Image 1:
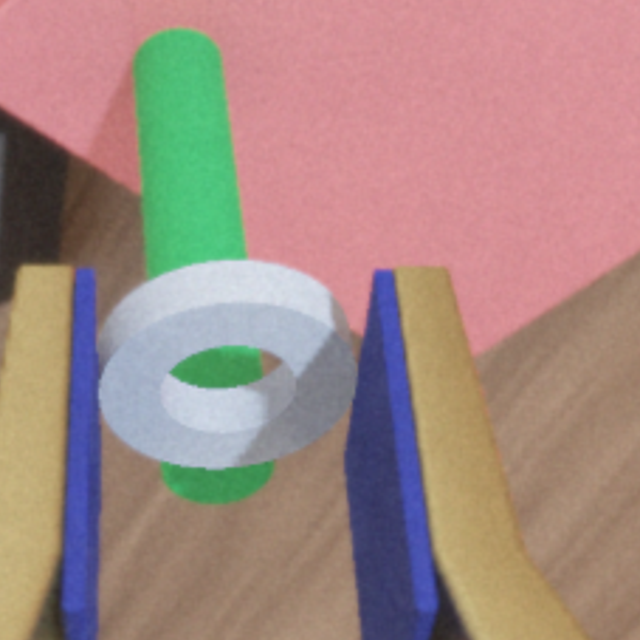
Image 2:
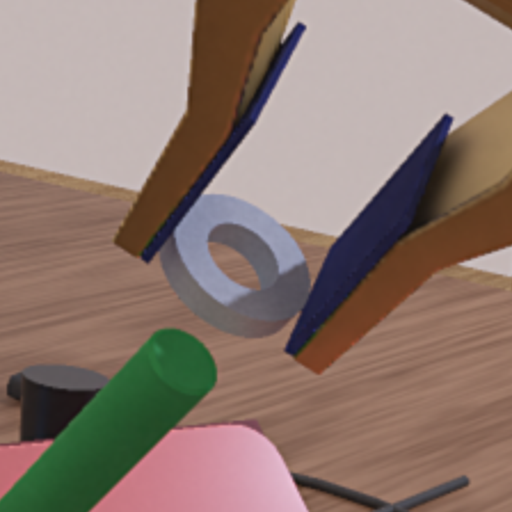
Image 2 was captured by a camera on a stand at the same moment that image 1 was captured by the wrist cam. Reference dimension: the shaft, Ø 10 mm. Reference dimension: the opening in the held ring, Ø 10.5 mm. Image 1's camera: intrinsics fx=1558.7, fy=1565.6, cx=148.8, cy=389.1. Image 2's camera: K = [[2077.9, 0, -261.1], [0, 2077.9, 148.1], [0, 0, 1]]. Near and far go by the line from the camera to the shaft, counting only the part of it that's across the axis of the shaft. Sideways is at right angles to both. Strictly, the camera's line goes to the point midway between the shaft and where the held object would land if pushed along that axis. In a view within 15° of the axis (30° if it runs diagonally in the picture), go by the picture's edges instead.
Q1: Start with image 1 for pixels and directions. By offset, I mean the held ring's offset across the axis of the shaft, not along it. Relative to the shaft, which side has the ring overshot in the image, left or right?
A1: Right

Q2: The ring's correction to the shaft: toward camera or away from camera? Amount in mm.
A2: Away from camera, 17.2 mm.
